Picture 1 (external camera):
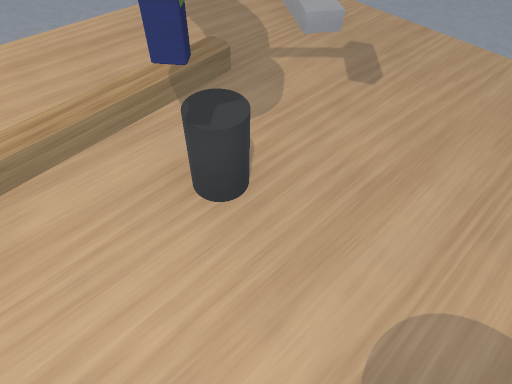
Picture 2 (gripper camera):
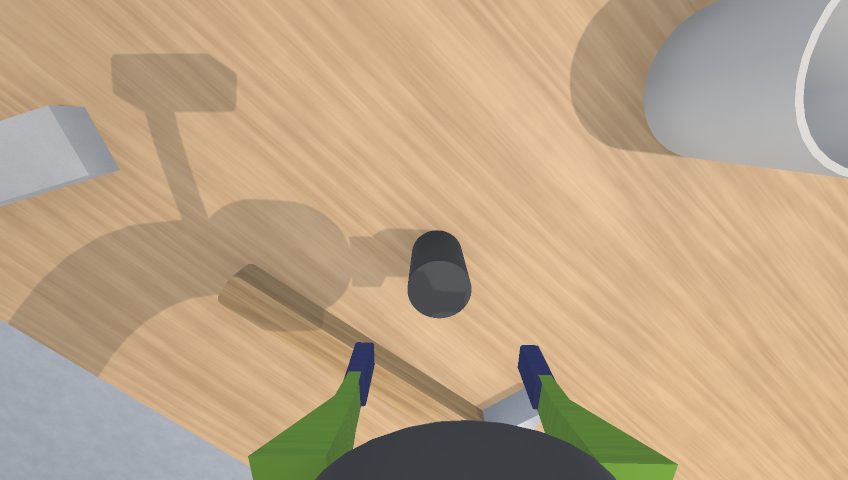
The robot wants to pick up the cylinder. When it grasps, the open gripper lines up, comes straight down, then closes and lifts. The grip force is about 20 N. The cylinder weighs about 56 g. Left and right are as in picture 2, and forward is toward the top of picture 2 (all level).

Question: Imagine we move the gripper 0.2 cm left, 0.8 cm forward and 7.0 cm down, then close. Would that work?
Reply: Yes.

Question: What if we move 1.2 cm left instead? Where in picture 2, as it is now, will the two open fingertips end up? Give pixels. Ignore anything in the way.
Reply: [347, 353] and [491, 356]

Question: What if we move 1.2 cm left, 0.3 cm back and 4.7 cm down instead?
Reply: [366, 305] and [476, 307]

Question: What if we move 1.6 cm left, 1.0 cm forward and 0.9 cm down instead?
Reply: [342, 323] and [481, 326]

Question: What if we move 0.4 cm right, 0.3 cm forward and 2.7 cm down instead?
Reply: [390, 315] and [514, 318]

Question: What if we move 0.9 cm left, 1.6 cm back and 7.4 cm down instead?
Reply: [379, 303] and [475, 305]

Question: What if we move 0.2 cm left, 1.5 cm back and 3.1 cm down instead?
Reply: [381, 339] and [498, 341]

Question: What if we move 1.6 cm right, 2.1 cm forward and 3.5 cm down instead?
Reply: [412, 277] and [536, 279]

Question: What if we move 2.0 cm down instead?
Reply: [380, 328] and [508, 330]
